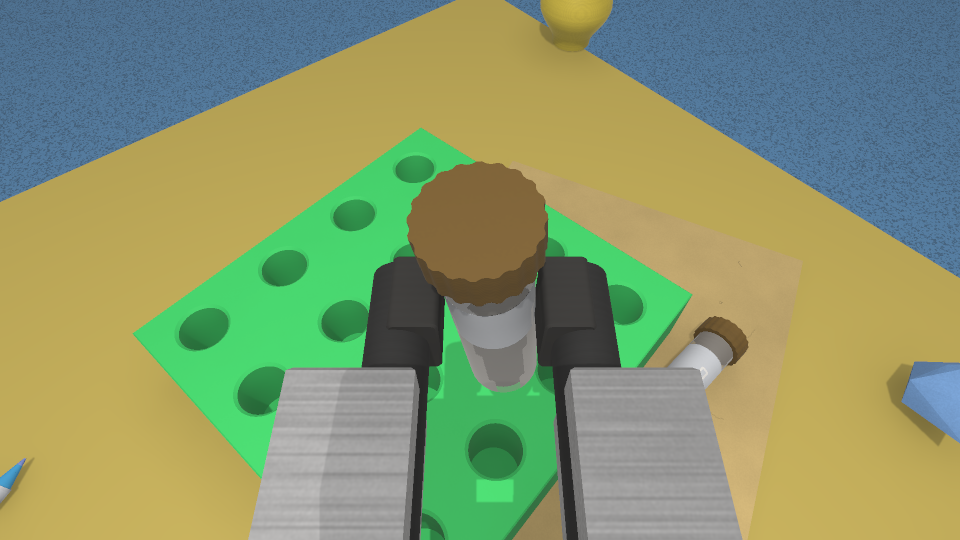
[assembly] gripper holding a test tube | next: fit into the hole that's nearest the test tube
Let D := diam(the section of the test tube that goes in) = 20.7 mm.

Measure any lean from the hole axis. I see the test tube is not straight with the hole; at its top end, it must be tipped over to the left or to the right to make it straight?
It must be tipped to the right.
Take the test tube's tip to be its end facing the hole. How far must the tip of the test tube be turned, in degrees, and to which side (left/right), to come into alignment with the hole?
5.0 degrees, left
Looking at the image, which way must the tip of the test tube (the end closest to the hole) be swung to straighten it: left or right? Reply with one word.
left
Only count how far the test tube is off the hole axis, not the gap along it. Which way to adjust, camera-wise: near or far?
Near.
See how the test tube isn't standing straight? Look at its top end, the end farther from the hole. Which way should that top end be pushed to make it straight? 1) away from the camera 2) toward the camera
1
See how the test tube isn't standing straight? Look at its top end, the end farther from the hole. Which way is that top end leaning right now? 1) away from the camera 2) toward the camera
2
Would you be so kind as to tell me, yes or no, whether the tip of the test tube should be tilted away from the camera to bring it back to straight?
No
